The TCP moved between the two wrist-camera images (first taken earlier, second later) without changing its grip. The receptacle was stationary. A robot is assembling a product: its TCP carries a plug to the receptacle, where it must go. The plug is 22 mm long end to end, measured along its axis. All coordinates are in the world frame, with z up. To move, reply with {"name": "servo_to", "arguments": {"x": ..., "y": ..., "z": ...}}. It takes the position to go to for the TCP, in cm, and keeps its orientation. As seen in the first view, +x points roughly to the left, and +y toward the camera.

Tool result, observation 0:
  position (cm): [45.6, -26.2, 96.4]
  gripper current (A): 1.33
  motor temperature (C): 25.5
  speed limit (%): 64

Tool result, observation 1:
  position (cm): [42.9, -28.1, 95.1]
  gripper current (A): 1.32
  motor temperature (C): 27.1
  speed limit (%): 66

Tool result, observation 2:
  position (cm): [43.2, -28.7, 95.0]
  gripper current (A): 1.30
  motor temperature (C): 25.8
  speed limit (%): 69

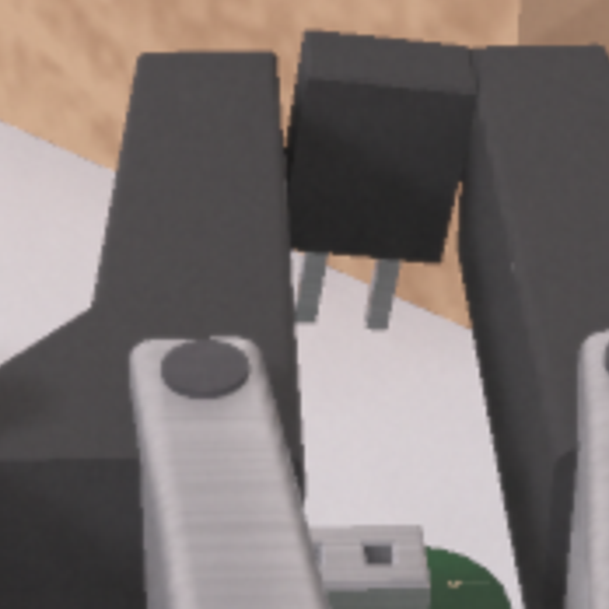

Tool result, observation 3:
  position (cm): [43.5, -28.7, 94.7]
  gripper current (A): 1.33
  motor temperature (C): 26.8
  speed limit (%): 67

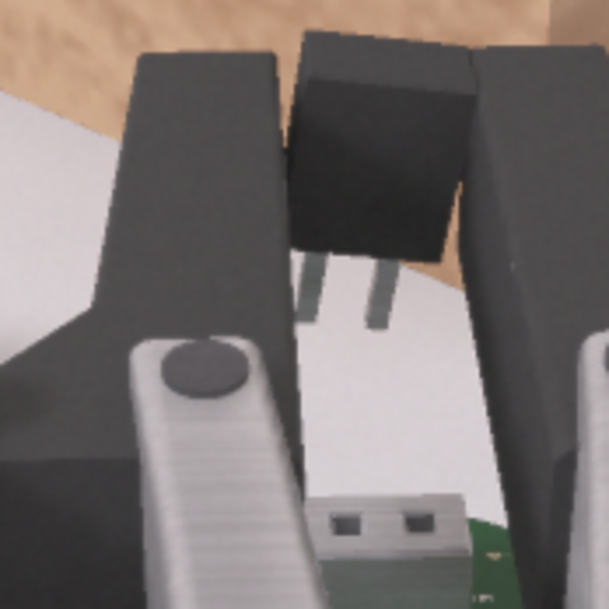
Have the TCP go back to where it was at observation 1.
{"name": "servo_to", "arguments": {"x": 42.9, "y": -28.1, "z": 95.1}}
